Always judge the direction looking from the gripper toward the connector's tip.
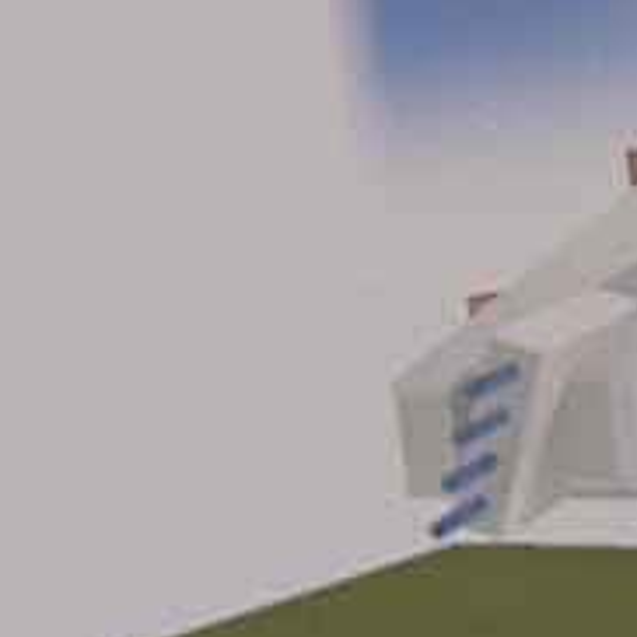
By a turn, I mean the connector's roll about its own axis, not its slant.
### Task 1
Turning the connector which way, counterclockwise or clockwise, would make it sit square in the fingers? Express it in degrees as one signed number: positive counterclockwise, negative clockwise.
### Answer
-24
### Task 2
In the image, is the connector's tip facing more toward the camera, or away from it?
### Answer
Toward
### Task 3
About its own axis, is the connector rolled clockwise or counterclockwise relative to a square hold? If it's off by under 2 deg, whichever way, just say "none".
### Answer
Counterclockwise
